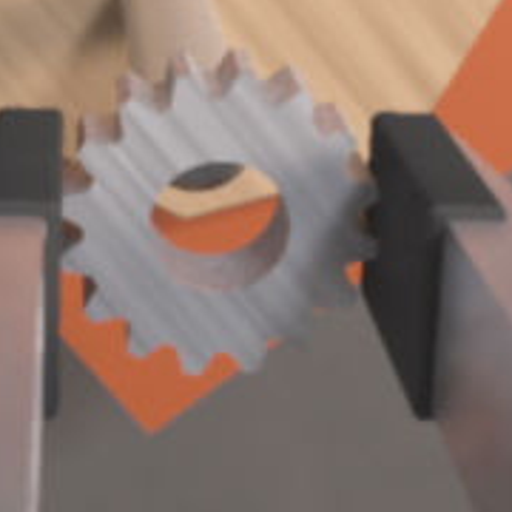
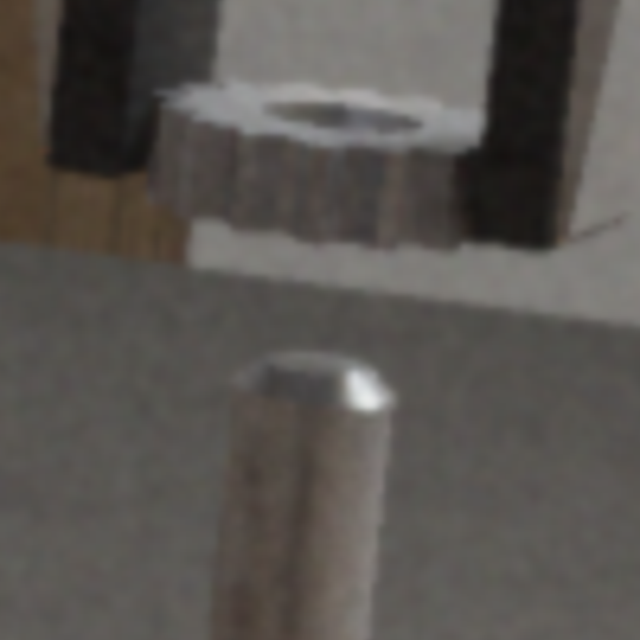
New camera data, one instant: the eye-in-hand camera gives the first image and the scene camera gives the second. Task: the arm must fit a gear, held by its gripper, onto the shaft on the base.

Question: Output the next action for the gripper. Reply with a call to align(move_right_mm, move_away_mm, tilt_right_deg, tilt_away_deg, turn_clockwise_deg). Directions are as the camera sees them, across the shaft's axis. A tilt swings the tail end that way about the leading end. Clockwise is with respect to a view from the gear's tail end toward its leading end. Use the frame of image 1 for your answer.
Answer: align(0.0, 0.0, 0, 0, 0)

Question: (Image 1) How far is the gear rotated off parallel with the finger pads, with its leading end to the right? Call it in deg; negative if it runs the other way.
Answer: 0.0

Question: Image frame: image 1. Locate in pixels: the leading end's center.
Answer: [210, 192]

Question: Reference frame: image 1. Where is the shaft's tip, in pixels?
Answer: [199, 144]

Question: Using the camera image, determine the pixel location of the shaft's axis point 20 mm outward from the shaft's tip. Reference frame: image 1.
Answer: [220, 232]

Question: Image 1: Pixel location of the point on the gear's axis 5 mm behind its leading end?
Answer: [216, 216]

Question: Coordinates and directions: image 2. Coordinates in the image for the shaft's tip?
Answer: [316, 363]

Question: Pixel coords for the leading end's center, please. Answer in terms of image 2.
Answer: [332, 212]

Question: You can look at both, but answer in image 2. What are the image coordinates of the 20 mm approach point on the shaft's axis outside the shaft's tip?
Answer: [343, 106]

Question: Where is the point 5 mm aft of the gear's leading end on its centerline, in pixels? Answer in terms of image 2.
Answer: [339, 148]

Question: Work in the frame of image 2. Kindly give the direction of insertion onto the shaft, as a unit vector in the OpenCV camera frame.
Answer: [-0.10, 0.98, 0.17]

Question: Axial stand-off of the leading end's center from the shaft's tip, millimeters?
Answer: 12 mm

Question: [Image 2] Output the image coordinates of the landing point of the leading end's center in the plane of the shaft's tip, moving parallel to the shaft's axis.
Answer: [316, 363]

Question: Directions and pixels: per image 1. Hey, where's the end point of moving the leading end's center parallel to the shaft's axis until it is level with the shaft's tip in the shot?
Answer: [199, 144]
